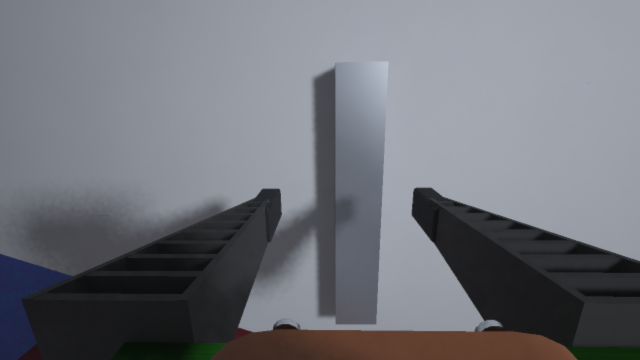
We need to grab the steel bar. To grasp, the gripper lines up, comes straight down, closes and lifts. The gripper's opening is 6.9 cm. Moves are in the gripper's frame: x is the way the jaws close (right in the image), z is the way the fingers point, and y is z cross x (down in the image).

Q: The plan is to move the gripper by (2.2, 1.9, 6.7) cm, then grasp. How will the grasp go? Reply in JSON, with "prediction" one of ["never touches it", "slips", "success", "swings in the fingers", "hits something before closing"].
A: {"prediction": "success"}

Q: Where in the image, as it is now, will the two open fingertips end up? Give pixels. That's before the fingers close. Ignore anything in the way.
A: (324, 196) and (412, 196)

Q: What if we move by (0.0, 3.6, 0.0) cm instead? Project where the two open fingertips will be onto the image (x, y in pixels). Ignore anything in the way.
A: (284, 261) and (407, 262)
